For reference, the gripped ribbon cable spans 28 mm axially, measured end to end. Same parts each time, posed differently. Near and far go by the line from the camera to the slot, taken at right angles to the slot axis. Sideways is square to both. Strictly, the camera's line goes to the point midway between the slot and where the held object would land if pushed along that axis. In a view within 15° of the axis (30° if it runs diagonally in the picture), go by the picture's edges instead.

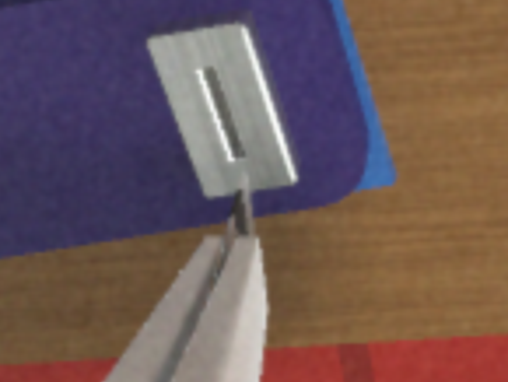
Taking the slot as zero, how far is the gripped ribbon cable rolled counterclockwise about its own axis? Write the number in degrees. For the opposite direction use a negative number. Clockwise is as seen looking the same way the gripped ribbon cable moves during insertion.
-10.6
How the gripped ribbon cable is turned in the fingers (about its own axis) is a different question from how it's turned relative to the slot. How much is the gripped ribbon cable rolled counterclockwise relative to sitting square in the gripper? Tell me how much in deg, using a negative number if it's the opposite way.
0.0
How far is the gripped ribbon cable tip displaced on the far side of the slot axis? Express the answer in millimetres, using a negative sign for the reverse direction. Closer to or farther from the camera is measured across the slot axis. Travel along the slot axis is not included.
8.0
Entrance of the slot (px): (222, 115)
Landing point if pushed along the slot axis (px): (263, 174)

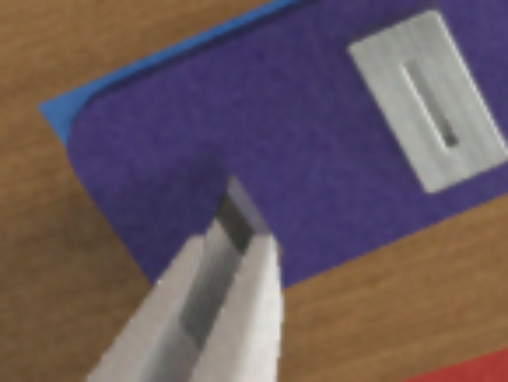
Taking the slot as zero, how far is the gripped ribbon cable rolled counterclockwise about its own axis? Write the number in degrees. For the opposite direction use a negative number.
0.2
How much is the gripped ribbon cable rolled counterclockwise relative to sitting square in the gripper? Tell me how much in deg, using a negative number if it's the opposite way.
23.0
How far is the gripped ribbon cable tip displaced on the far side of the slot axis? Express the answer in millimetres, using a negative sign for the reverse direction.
13.3
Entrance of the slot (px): (431, 106)
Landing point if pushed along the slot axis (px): (265, 174)

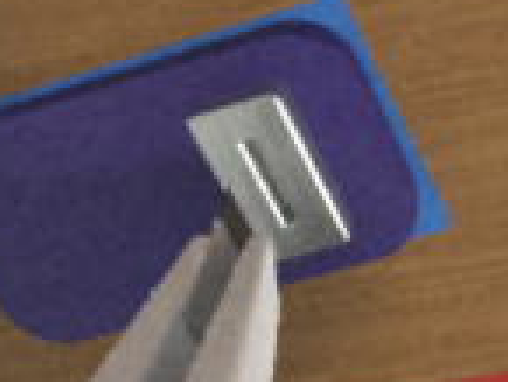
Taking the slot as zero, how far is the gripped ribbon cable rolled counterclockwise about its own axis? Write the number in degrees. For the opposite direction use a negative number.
0.0
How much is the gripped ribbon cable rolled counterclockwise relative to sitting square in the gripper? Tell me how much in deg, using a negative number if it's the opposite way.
18.9
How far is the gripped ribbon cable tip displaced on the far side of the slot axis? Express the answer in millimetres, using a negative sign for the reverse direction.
-0.5
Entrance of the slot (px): (269, 184)
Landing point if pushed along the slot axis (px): (267, 180)

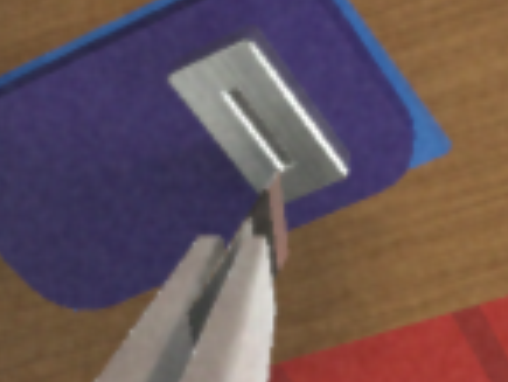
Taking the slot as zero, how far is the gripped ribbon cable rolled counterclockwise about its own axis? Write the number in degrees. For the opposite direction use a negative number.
-26.8
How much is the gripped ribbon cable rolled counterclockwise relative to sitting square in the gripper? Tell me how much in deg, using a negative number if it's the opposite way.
-0.2
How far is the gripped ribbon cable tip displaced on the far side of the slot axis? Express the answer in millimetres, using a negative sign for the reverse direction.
3.3
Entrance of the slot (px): (259, 129)
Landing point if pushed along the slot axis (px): (296, 155)

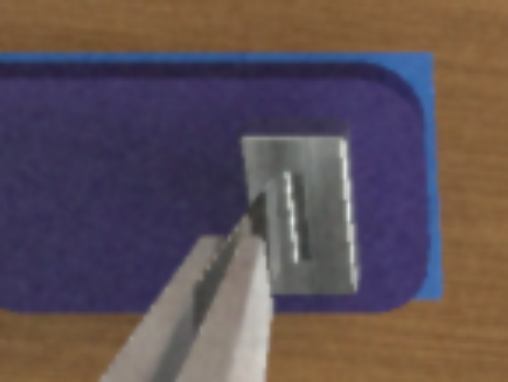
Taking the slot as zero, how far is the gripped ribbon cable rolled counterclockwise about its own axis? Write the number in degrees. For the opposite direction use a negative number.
0.0
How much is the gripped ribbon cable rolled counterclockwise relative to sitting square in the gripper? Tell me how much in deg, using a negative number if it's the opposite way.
-0.5
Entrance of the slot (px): (300, 219)
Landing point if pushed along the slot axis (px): (277, 218)

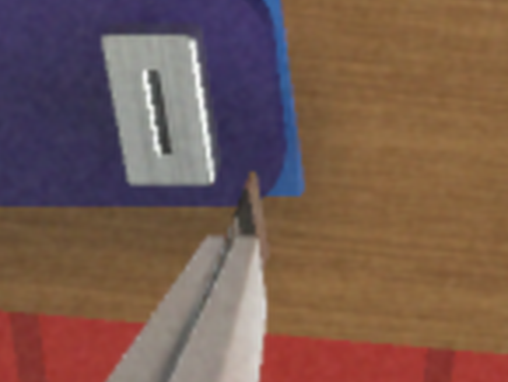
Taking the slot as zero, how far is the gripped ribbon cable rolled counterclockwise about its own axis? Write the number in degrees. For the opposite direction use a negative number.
1.7
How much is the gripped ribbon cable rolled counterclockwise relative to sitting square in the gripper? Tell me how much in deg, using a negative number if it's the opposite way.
1.7
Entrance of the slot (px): (158, 114)
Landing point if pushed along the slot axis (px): (290, 123)

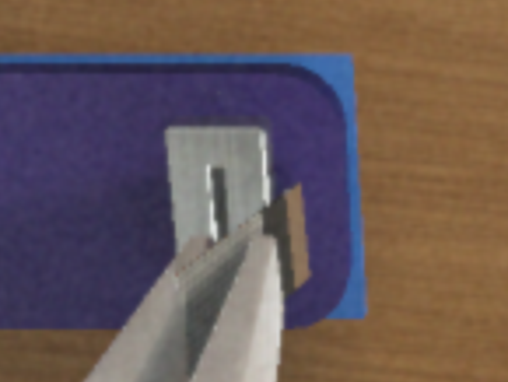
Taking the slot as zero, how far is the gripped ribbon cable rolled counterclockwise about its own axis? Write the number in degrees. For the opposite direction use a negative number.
3.2
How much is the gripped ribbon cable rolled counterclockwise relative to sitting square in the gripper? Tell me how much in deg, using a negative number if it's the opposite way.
2.9
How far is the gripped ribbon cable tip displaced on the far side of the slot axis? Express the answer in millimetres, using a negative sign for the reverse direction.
-6.9
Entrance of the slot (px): (220, 217)
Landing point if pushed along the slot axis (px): (310, 210)
